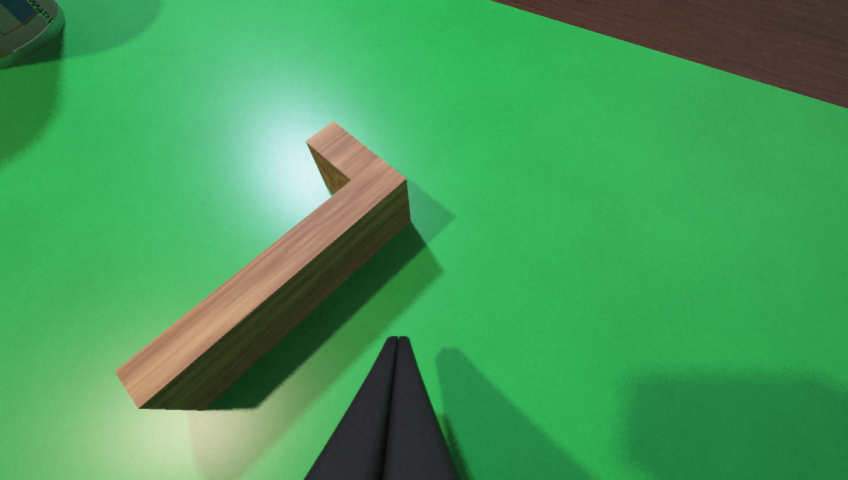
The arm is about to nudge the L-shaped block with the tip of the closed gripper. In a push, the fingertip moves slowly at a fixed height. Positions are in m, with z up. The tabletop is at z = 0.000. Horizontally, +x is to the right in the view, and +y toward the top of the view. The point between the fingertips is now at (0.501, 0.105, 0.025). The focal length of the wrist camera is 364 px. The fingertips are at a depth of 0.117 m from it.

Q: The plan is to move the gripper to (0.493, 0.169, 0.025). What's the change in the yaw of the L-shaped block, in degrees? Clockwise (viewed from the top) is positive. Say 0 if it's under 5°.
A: -11

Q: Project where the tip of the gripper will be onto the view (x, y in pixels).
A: (383, 178)

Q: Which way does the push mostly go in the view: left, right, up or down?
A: up

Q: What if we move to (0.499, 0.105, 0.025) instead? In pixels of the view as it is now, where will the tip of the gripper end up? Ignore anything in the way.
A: (389, 341)

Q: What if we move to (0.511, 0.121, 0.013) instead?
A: (429, 304)

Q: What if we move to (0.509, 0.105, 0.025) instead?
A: (421, 340)

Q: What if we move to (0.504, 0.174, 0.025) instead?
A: (409, 167)
